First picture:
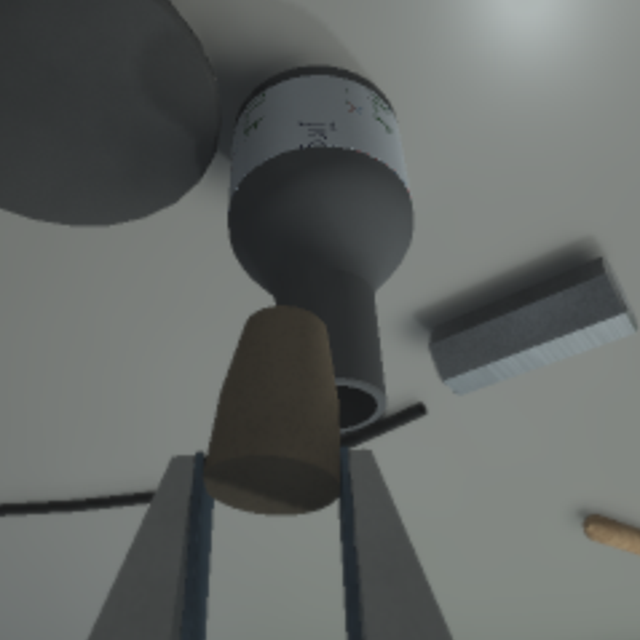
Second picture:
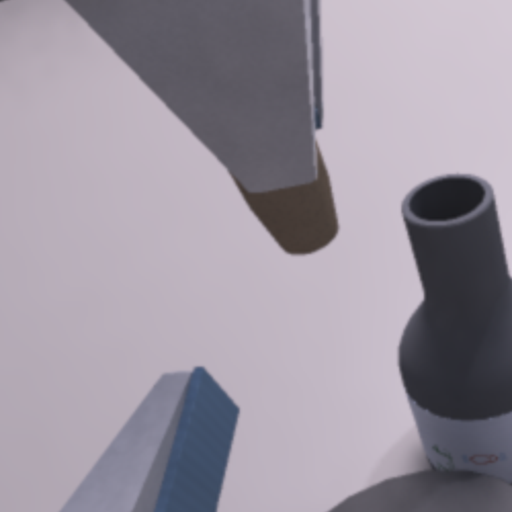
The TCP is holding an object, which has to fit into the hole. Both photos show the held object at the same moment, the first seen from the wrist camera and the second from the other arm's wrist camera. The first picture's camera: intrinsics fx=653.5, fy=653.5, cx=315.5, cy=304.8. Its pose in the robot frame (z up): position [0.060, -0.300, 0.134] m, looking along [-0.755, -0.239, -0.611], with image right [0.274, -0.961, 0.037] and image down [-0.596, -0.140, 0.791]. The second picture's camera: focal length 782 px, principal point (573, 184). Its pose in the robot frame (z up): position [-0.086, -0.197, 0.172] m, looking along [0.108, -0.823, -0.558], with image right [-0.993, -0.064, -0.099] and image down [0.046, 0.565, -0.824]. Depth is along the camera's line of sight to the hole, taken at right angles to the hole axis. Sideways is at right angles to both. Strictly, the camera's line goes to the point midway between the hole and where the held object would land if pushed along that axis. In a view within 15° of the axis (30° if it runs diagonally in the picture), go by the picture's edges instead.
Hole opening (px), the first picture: (331, 408)
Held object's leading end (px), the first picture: (285, 332)
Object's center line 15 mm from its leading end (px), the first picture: (277, 424)
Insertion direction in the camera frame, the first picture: [-0.04, -0.79, 0.61]
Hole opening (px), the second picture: (447, 198)
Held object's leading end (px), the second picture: (309, 234)
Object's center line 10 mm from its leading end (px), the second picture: (292, 197)
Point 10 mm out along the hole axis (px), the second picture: (438, 159)
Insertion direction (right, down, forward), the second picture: [0.10, 0.82, 0.56]
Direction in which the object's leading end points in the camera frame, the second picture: [0.12, 0.77, 0.63]
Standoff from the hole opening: 3 mm
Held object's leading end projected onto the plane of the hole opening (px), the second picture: (313, 245)
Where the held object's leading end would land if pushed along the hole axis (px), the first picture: (285, 316)

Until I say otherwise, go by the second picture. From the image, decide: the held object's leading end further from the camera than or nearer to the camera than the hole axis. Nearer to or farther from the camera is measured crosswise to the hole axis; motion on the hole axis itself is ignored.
Nearer

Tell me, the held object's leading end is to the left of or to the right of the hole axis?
Left

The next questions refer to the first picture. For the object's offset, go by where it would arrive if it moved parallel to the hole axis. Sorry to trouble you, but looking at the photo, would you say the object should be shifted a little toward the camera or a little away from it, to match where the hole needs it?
away

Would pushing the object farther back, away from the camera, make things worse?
No
